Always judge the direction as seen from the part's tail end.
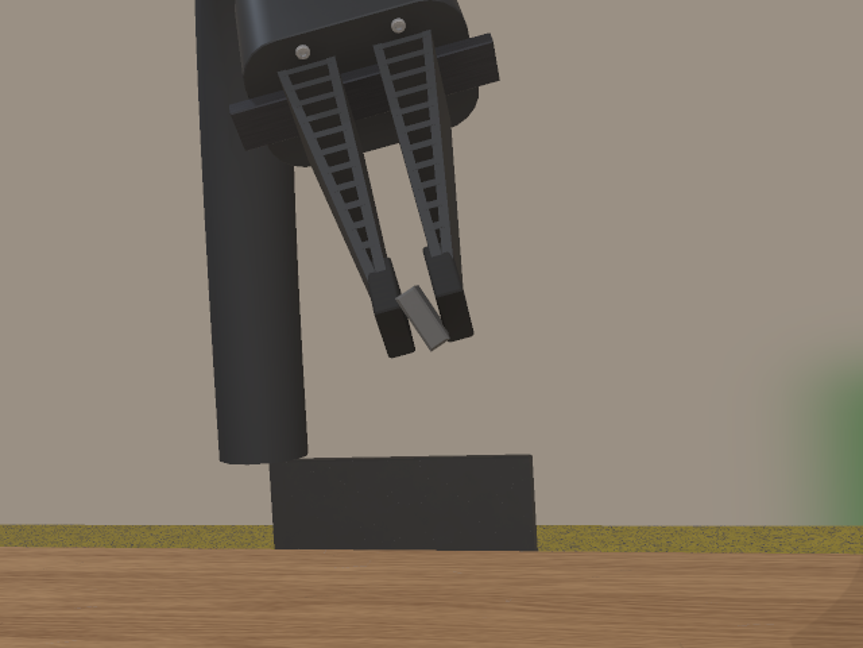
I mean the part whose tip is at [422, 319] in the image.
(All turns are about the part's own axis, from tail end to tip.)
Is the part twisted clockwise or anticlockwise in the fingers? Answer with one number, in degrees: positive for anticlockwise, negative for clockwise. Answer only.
-19
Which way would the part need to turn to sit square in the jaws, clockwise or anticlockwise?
Anticlockwise
